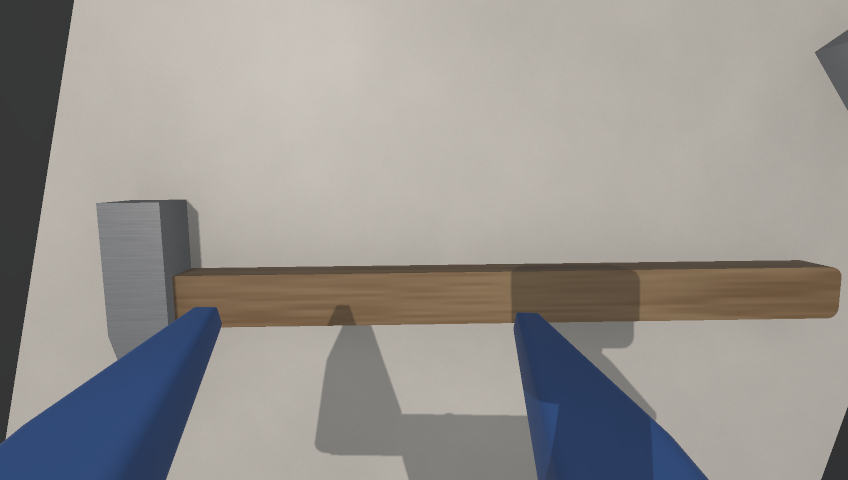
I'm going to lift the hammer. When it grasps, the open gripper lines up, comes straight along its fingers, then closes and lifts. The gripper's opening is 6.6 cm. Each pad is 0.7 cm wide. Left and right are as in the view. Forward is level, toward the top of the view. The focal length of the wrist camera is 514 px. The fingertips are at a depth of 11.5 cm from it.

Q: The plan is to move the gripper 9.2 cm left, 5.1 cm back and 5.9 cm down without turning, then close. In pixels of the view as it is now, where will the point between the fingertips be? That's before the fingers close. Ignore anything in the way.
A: (120, 415)

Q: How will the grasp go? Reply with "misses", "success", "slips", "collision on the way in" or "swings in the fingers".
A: misses
